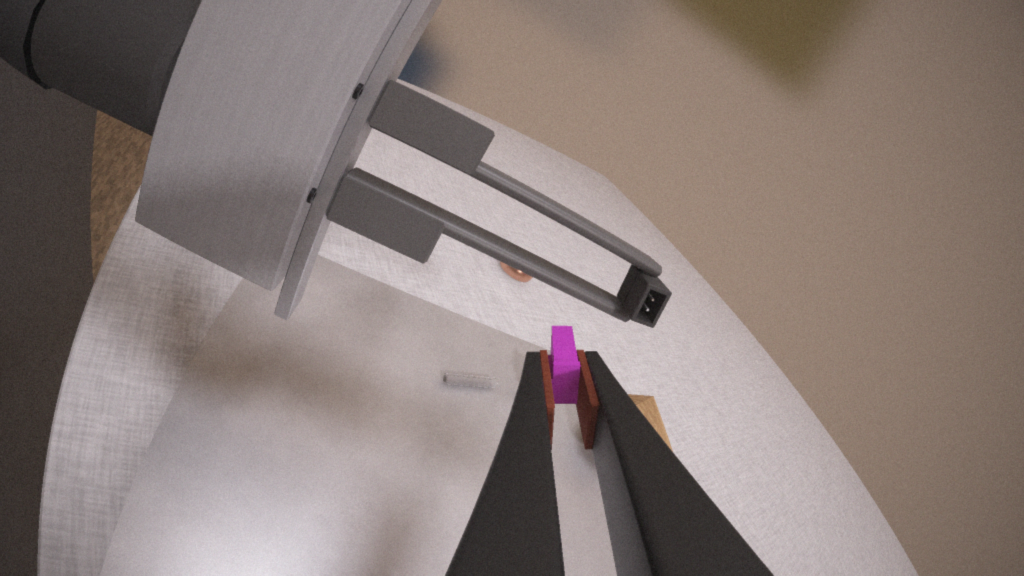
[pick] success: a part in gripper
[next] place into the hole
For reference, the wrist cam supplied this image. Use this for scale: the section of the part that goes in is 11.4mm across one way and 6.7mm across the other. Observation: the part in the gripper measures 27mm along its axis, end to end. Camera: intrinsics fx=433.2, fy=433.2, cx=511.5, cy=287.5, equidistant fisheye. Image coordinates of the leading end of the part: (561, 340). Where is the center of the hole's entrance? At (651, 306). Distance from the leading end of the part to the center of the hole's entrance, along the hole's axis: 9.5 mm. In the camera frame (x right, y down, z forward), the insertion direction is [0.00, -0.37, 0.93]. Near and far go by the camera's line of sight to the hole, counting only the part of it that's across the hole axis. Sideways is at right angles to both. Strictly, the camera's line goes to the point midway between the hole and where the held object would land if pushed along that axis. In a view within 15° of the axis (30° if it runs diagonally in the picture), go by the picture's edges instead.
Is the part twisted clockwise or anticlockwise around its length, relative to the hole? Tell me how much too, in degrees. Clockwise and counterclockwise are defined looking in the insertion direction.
anticlockwise, 21 degrees

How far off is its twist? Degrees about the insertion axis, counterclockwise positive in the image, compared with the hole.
+21

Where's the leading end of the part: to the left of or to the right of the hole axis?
left

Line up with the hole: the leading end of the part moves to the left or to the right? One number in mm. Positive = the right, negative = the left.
+33

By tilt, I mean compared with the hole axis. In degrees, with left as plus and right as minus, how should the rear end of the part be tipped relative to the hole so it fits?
-2°

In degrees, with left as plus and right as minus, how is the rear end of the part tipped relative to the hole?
+2°

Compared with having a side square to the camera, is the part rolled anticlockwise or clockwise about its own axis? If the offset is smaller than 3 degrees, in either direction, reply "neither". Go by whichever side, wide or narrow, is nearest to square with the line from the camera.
clockwise

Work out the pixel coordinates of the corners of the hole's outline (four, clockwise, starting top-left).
(650, 289), (667, 295), (652, 323), (635, 317)

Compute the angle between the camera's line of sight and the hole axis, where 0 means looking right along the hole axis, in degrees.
30 degrees

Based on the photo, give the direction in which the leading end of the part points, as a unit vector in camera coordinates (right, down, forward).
[0.05, -0.35, 0.93]

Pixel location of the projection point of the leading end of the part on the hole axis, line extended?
(659, 318)

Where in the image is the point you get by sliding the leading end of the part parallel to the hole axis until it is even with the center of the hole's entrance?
(558, 327)
